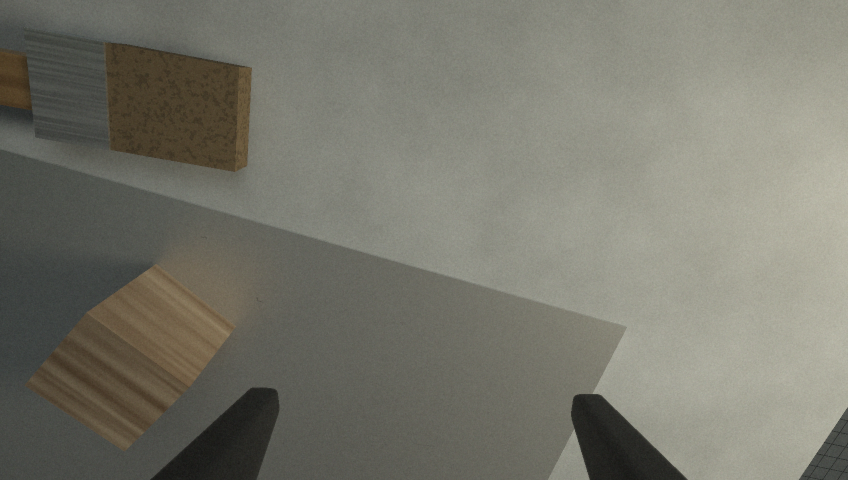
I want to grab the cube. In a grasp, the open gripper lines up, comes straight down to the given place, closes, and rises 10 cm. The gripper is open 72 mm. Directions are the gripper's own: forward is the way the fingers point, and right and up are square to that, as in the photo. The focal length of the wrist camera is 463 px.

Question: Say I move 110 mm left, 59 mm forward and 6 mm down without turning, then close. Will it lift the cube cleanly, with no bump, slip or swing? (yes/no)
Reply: no

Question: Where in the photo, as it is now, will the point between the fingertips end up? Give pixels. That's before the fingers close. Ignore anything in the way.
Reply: [130, 305]

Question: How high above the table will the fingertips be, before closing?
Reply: 28 mm

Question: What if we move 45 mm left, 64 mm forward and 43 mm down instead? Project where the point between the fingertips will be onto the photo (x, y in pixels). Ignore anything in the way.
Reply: [314, 382]

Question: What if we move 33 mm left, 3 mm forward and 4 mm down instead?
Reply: [294, 404]

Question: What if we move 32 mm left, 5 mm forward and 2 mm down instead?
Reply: [300, 395]

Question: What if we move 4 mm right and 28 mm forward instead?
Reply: [439, 341]
